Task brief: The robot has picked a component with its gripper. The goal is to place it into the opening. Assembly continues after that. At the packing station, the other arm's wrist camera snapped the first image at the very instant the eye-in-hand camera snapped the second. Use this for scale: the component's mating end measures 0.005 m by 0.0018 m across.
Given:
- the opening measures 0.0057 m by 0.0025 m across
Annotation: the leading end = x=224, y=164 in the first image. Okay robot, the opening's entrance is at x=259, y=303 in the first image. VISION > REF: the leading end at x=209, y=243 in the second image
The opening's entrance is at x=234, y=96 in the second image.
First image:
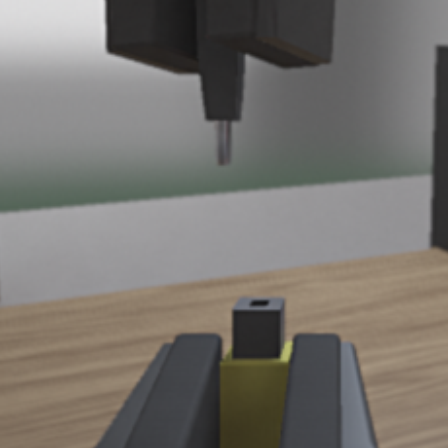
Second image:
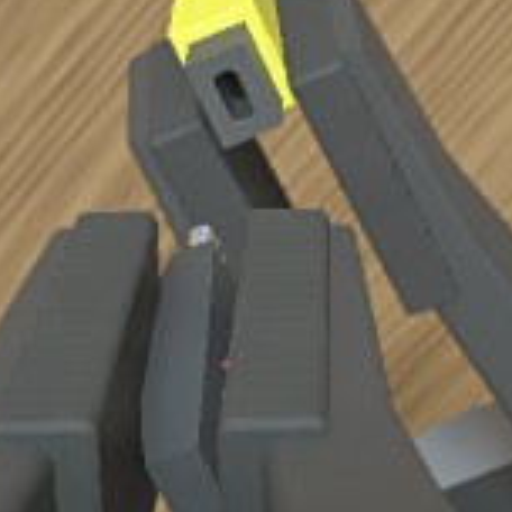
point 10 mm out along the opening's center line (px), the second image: x=232, y=136
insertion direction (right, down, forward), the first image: [0.00, 1.00, 0.04]
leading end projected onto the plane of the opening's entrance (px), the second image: x=216, y=152
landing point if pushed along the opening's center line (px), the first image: x=225, y=309
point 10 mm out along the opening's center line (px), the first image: x=259, y=233
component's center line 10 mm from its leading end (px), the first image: x=222, y=91
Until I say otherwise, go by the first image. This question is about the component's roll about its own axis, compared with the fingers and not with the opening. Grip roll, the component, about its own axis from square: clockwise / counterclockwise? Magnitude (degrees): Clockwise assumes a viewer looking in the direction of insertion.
21° counterclockwise
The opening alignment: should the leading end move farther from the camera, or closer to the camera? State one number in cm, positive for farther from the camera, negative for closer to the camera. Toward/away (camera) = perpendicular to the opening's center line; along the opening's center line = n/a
0.5
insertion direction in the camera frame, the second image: [-0.03, -0.30, 0.95]
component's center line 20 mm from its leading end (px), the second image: x=199, y=363
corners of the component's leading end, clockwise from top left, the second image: x=195, y=229, x=208, y=223, x=224, y=257, x=211, y=262
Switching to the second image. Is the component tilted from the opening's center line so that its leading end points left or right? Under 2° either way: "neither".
neither
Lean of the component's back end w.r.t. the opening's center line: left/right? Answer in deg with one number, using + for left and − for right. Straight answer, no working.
0
